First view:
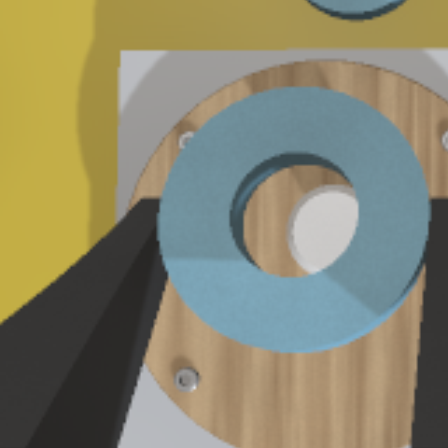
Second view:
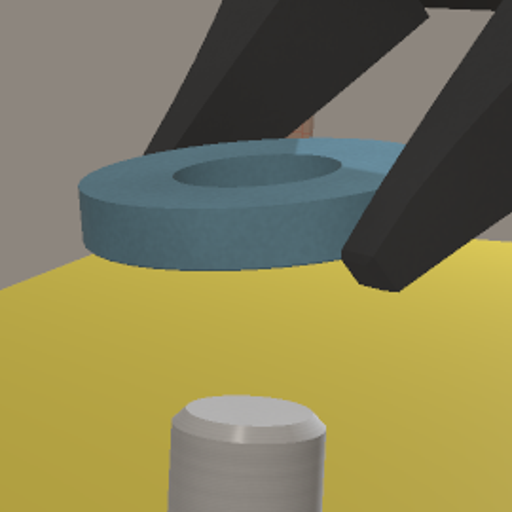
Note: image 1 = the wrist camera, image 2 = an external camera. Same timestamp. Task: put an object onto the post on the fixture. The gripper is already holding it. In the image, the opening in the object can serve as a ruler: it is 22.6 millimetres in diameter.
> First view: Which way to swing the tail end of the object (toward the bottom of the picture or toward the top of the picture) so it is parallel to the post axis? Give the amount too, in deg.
8.4° down

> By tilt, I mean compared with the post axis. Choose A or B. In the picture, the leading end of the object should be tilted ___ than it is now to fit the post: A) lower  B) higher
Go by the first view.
B

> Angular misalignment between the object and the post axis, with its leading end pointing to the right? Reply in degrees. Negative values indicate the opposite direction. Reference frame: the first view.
0.1
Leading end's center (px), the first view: (303, 223)
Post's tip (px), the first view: (332, 231)
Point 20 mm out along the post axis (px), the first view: (313, 225)
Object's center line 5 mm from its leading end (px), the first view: (297, 217)
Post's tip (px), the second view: (249, 410)
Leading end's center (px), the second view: (261, 227)
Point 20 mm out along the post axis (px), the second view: (256, 263)
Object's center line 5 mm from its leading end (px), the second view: (258, 190)
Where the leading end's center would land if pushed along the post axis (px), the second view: (252, 411)
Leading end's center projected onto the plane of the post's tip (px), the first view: (329, 231)

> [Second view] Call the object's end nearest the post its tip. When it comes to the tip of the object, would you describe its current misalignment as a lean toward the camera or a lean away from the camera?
Away
